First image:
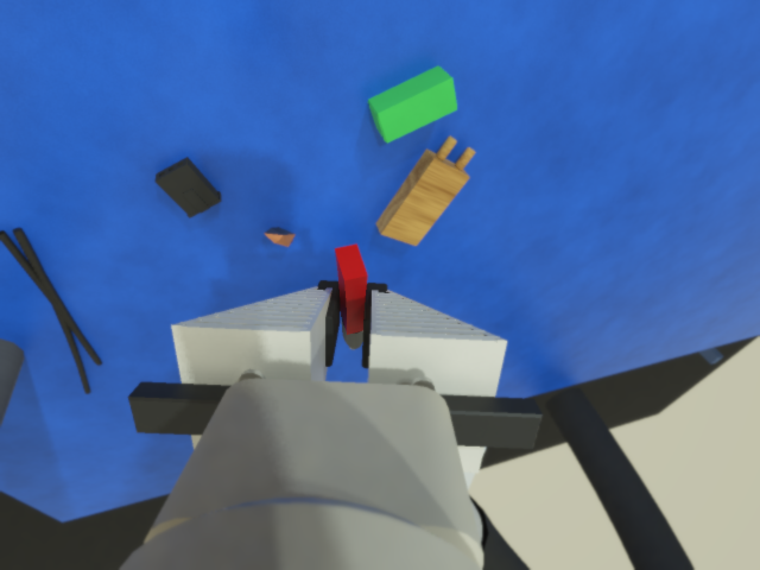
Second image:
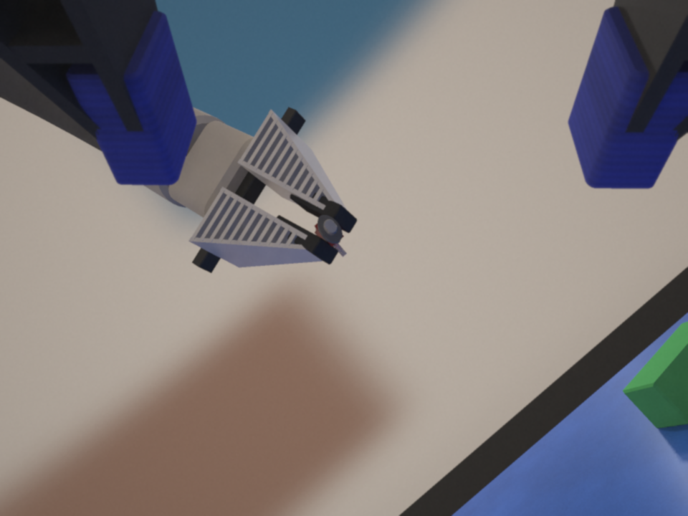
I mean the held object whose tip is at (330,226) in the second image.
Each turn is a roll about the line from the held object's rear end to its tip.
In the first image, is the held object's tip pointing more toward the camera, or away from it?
Away
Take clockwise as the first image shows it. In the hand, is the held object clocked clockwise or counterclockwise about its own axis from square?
Counterclockwise
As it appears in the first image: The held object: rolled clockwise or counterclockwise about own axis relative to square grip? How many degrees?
18 degrees counterclockwise
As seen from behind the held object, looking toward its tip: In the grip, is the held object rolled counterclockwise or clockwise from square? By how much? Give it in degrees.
18 degrees counterclockwise
